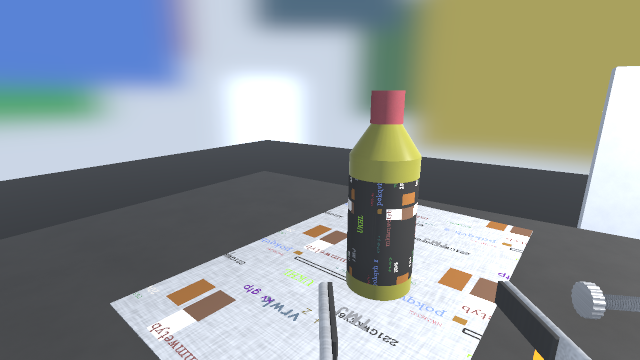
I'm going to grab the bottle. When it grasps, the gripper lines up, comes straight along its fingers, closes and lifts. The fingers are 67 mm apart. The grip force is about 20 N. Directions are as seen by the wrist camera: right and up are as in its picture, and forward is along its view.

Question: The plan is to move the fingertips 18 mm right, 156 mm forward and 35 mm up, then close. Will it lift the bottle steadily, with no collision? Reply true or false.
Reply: true
